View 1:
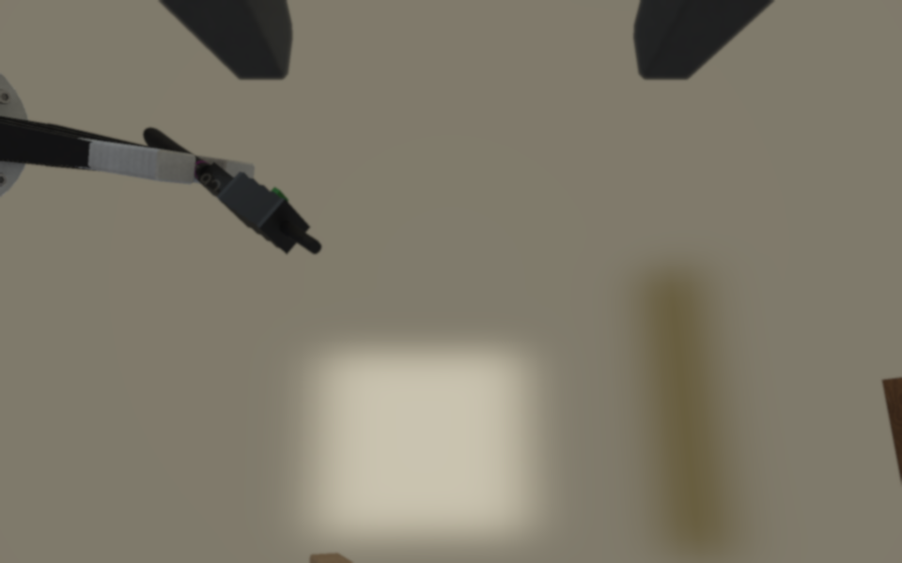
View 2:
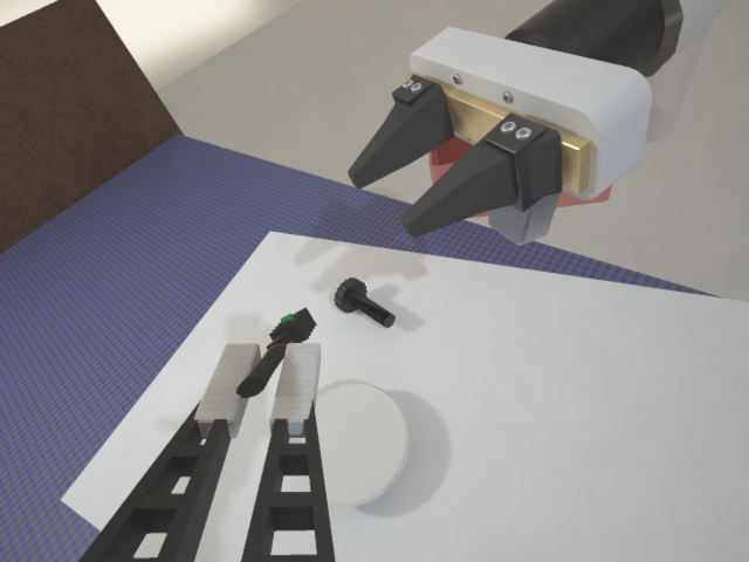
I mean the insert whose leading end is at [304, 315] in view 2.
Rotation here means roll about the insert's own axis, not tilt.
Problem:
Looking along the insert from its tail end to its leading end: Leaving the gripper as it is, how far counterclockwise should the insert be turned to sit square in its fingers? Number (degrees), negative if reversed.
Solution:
-29.9

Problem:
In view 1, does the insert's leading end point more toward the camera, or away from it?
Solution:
toward
